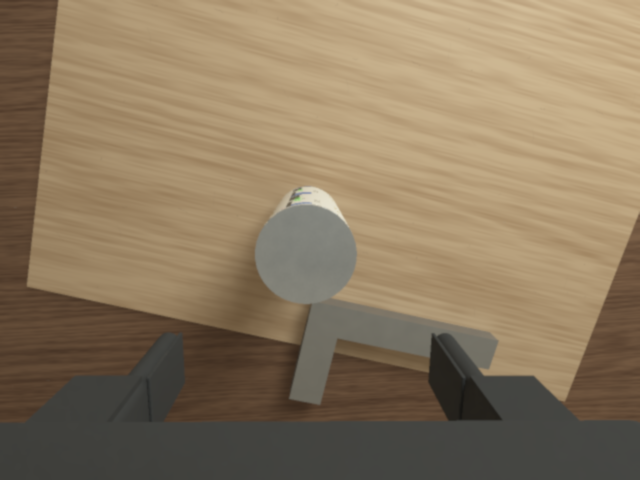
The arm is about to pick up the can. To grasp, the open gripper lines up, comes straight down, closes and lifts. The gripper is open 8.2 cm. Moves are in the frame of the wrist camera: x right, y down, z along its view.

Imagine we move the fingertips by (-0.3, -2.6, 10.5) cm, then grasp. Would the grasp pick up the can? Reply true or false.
true

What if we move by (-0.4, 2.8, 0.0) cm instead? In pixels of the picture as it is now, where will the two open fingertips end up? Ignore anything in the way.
(173, 440) and (418, 439)

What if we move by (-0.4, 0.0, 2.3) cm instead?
(194, 340) and (404, 341)

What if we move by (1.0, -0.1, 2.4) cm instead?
(230, 336) and (439, 337)
